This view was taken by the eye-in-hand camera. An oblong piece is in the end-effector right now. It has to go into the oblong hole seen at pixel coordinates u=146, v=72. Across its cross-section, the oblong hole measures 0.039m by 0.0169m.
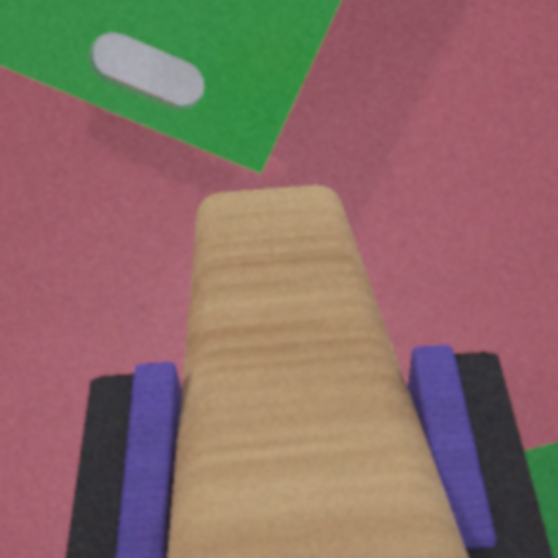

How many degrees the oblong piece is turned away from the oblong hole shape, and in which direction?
27.4° counterclockwise
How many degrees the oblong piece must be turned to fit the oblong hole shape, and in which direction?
27.4° clockwise
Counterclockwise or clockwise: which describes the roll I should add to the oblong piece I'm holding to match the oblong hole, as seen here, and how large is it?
Clockwise, 27.4°.
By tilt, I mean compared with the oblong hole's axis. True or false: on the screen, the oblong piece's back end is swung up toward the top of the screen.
False
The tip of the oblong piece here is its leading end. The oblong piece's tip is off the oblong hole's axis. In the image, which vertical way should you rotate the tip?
Down
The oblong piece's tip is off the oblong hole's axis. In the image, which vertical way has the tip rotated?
Up
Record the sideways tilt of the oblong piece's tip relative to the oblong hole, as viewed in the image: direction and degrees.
Left, 2.7°
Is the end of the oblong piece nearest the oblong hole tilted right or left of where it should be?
left
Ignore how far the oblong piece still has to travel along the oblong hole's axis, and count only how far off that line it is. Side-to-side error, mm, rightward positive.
39.8 mm
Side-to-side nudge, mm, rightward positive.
-39.8 mm
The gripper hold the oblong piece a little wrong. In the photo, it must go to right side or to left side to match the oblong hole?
Left side
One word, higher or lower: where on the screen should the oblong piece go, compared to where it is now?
higher
